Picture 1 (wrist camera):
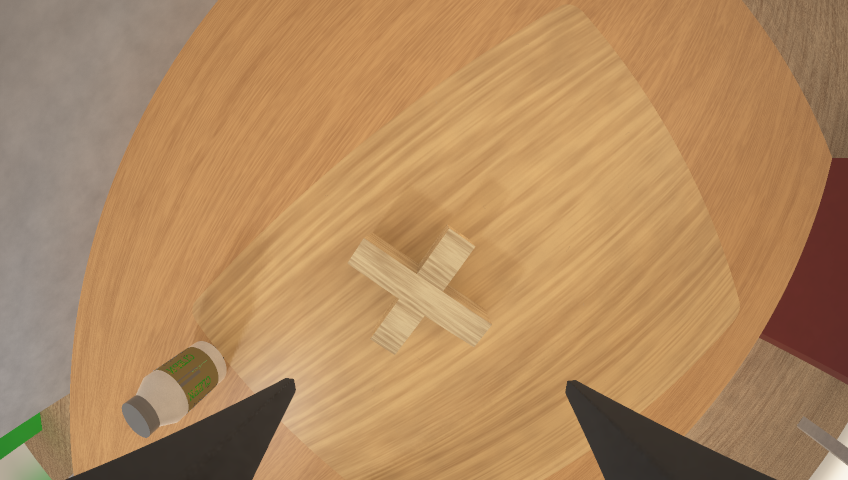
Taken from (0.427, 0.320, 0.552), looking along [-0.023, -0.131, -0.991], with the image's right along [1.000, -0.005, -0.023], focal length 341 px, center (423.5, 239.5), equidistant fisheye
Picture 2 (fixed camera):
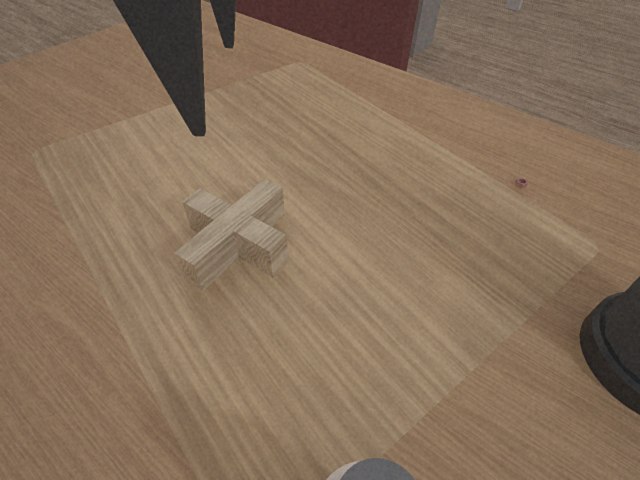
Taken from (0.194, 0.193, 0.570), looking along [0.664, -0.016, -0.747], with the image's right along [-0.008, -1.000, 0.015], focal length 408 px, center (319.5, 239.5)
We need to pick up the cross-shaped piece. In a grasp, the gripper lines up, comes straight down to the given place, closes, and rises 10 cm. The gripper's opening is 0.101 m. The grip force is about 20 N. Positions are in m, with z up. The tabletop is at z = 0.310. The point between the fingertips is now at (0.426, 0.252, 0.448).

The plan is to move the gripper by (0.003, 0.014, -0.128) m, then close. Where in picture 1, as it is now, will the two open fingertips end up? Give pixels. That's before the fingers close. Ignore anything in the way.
(364, 273) and (507, 273)

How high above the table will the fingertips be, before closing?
0.011 m

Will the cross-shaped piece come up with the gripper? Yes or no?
Yes

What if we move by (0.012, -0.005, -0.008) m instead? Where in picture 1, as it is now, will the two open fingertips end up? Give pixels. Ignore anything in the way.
(331, 387) and (585, 383)

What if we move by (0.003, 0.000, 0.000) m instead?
(303, 385) and (574, 385)

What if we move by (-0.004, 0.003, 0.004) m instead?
(279, 382) and (560, 387)

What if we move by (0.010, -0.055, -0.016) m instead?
(344, 463) and (553, 460)
